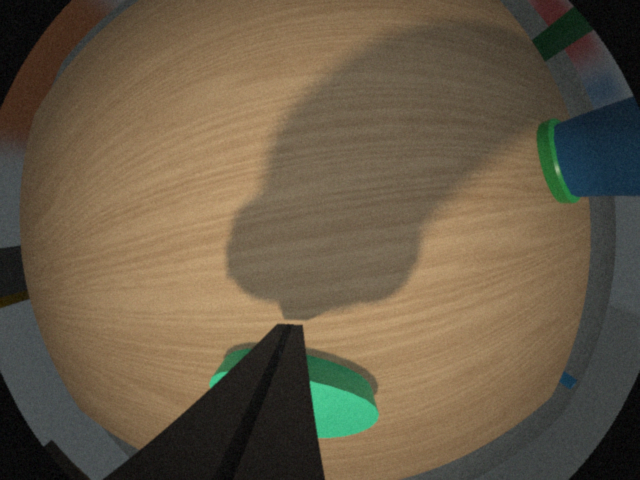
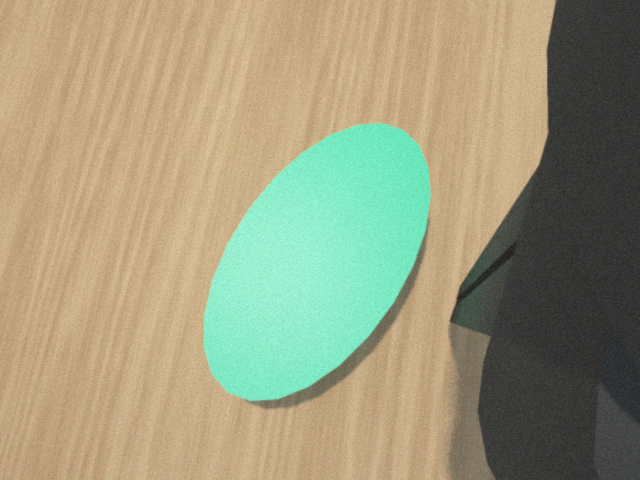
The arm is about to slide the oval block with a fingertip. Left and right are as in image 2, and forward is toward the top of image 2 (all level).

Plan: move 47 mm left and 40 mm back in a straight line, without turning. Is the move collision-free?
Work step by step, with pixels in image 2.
Path of the gripper's tip: (463, 307) to (342, 416)
Height above the table: 13 mm to 13 mm
Nothing is in the way.
Answer: Yes.
